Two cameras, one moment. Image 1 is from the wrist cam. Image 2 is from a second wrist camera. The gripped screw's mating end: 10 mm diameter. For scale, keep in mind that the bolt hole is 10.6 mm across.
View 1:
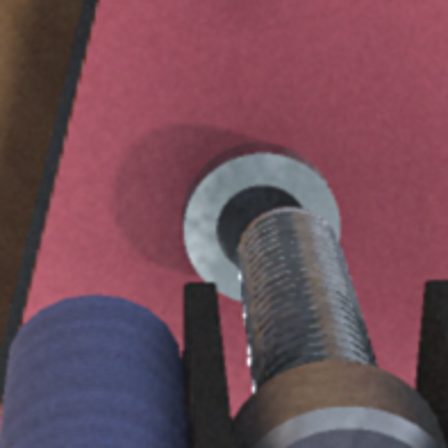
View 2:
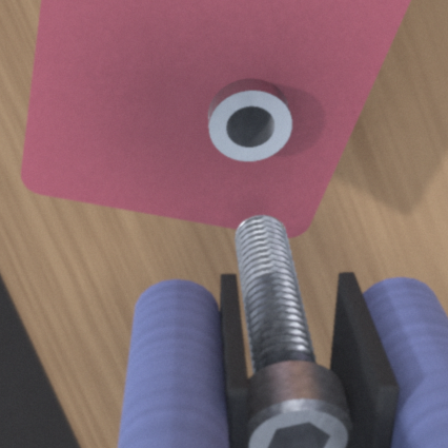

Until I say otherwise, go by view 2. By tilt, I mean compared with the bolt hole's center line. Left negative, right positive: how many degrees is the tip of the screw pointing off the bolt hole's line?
-2°
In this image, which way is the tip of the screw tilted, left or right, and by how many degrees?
Left, 2 degrees
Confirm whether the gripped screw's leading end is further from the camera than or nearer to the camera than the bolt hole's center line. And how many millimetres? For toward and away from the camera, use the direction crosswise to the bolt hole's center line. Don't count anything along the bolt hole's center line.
6.1 mm further
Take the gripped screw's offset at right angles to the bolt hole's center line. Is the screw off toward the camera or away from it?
away
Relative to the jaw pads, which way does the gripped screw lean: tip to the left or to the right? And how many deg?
2 degrees left
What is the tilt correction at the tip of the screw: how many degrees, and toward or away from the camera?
4° toward the camera
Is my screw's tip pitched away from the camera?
Yes.
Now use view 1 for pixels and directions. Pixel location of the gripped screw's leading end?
(288, 253)
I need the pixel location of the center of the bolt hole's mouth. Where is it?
(262, 229)
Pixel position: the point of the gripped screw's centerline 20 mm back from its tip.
(307, 343)
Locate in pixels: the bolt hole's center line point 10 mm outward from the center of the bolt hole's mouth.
(269, 256)
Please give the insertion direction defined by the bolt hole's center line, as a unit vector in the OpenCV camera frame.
[-0.01, -0.22, 0.98]
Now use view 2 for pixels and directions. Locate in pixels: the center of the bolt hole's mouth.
(250, 127)
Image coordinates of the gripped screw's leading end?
(260, 234)
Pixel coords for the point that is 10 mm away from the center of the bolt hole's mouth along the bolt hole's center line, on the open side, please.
(254, 153)
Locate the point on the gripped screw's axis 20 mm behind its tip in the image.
(273, 307)
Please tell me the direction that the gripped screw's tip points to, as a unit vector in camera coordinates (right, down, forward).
[-0.05, -0.56, 0.83]
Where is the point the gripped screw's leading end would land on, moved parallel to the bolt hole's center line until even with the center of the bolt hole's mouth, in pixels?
(249, 150)
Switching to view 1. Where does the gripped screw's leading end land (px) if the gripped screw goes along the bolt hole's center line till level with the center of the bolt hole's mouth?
(263, 177)
